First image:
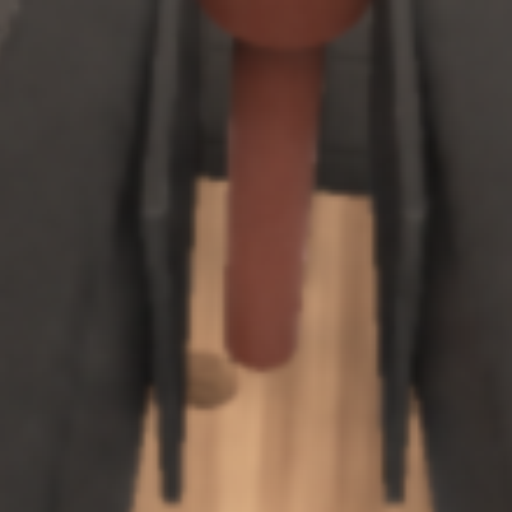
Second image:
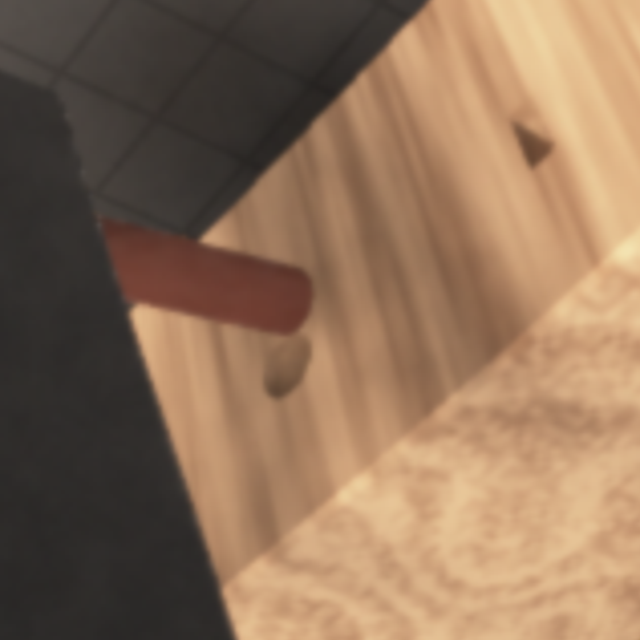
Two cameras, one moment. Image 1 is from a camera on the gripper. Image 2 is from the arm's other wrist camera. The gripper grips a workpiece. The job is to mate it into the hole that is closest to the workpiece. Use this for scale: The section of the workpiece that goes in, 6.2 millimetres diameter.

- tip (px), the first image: (260, 338)
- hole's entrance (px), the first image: (201, 379)
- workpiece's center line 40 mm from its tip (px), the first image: (279, 36)
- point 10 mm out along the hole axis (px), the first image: (212, 296)
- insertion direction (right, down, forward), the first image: [-0.16, 0.83, 0.54]
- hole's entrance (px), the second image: (287, 364)
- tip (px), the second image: (288, 301)
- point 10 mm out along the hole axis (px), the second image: (199, 322)
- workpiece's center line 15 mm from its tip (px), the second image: (154, 269)
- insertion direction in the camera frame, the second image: [0.83, 0.44, 0.33]
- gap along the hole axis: 3.2 mm
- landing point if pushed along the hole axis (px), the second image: (315, 314)
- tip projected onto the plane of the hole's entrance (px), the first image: (256, 363)
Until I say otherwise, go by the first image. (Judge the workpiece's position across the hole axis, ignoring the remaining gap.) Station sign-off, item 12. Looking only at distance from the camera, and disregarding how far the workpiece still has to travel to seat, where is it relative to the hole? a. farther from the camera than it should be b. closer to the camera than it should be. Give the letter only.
a
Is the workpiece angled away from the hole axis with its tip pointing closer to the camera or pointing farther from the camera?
farther
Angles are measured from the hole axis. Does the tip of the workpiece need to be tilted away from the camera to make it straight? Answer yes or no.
no
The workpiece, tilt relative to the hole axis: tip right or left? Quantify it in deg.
right, 3.1°
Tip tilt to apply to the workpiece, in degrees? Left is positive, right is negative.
+3.1°
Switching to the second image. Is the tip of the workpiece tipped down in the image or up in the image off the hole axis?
up
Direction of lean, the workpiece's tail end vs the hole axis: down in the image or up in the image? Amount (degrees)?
down, 10.4°
